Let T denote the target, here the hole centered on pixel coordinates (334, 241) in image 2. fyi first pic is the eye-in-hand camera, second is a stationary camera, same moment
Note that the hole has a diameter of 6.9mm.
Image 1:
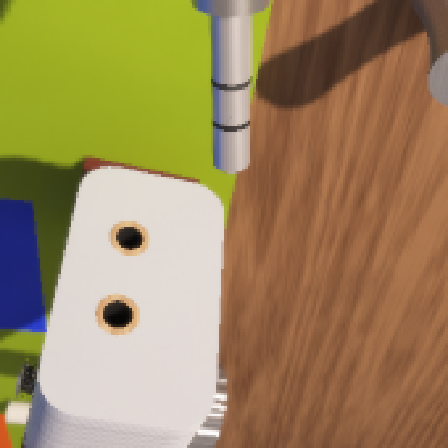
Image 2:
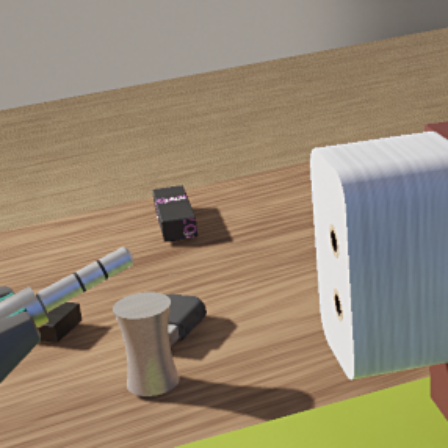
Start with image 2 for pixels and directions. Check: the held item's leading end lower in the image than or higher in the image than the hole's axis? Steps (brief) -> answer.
Tip at x=130, y=254, hole at x=334, y=241
Gap along the axis ≈ 59.4 mm
Pushed straight in, it lands at x=325, y=224
Its miss has a component of 17.8 px toward the top of the picture
Scale that way ≈ 3.35 px/mm
Offset = 17.8 / 3.35 = 5.3 mm
Final answer: Higher
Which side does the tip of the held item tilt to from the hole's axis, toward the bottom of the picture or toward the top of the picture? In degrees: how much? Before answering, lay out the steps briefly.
Tip at x=130, y=254
30 mm back along its center line: x=38, y=304
If it were straight, that would be at x=27, y=270
The difference has a component of 34.4 px toward the bottom of the picture
At about 3.46 px/mm, that's 34.4 / 3.46 = 9.9 mm
Its rear end leans asin(9.9 / 30) = 19° that way, so its tip points toward the top of the picture
Final answer: 19° up
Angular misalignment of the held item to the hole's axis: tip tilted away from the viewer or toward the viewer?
Away
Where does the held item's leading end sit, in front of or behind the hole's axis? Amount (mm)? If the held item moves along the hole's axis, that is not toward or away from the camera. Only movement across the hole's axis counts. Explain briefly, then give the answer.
Image 2: tip at x=130, y=254, hole at x=334, y=241
Image 1: tip at x=231, y=166, hole at x=117, y=314
Let g be the gap along the axis, d the offset away from image 2's camera, and s the offset downward in image 2
s ≈ -5.3 mm
In image 2 it looks 59.8 mm out along the axis: 0.97 g + 0.23 d = 59.8
In image 1 it looks 9.9 mm across the axis (right is positive): 0.84 d - 0.54 s = 9.9
Solving: g = 59.7 mm, d = 8.4 mm
Final answer: 8.4 mm behind
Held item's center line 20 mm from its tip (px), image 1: x=231, y=61
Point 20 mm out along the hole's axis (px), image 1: x=134, y=268
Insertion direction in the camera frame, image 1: [-0.28, 0.66, 0.70]
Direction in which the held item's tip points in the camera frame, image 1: [0.00, 0.84, 0.54]
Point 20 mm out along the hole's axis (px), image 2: x=267, y=251
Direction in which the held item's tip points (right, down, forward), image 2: [0.84, -0.46, 0.29]
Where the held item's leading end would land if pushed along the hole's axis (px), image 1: x=159, y=328
